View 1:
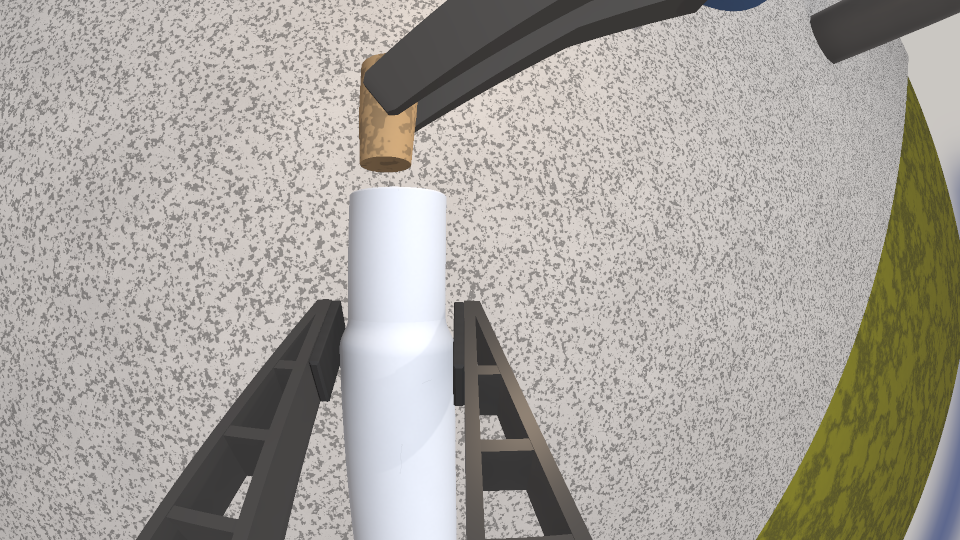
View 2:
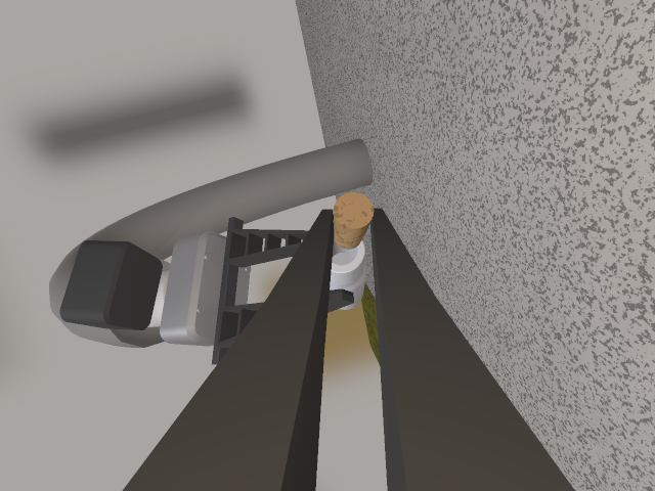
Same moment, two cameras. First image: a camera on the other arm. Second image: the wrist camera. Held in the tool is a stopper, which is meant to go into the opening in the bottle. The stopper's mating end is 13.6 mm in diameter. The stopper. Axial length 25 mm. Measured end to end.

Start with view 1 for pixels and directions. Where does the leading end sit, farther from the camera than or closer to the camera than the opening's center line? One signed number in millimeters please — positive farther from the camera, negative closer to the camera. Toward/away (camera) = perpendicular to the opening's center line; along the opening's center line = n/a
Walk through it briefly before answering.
View 1: leading end at (385, 164), opening at (397, 195)
View 2: leading end at (348, 236), opening at (341, 249)
Let g be the gap along the axis, d the offset away from view 1's camera, and s the offset to the right in view 1
s ≈ -3.0 mm
In view 1 it looks 6.9 mm out along the axis: 0.99 g - 0.16 d = 6.9
In view 2 it looks 3.3 mm across the axis (right is positive): 1.0 d + 0.08 s = 3.3
Solving: g = 7.5 mm, d = 3.5 mm
Answer: 3.5
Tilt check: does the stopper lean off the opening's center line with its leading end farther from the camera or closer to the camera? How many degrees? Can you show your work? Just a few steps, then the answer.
Leading end at (385, 164)
10 mm back along its center line: (387, 124)
If it were straight, that would be at (387, 123)
The difference has a component of 1.2 px farther from the camera
At about 1.33 px/mm, that's 1.2 / 1.33 = 0.9 mm
Its back end leans asin(0.9 / 10) = 5° that way, so its leading end points closer to the camera
Answer: Closer, 5 degrees
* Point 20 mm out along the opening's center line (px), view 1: (401, 108)
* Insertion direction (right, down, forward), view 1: [-0.01, 1.00, 0.00]
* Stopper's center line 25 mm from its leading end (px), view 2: (353, 210)
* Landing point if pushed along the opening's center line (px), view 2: (348, 242)
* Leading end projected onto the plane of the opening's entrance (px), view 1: (384, 197)
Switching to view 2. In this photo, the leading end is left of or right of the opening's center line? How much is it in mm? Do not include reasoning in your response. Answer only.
Right, 3.2 mm
